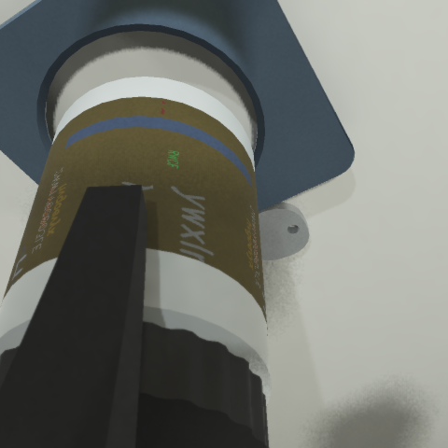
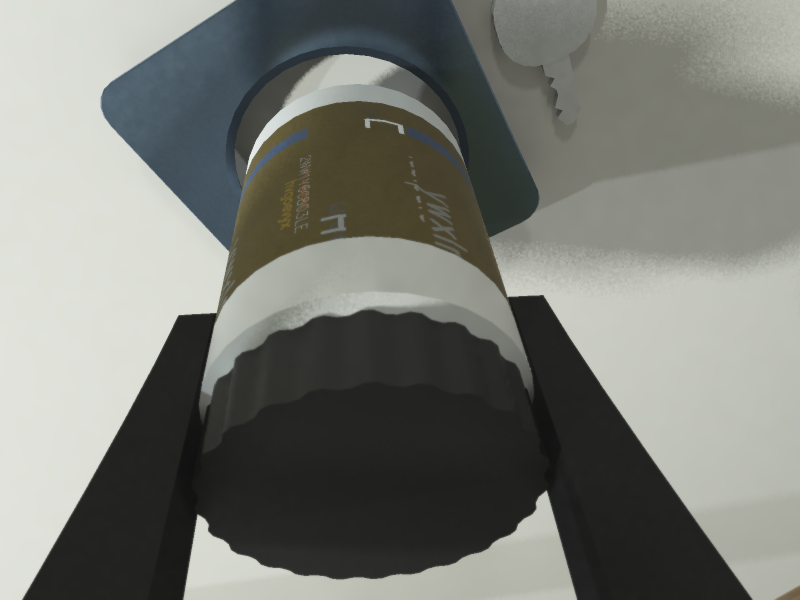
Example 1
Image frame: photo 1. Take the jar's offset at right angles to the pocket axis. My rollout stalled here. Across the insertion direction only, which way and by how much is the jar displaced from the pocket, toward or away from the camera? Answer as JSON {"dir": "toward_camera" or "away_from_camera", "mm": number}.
{"dir": "away_from_camera", "mm": 1.4}

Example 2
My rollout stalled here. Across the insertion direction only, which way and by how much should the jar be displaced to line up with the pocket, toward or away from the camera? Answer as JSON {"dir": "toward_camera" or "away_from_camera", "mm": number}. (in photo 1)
{"dir": "toward_camera", "mm": 1.4}

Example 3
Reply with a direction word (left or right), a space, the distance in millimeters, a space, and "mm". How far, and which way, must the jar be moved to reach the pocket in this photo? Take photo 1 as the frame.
left 1.5 mm

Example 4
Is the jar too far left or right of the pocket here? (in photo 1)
right
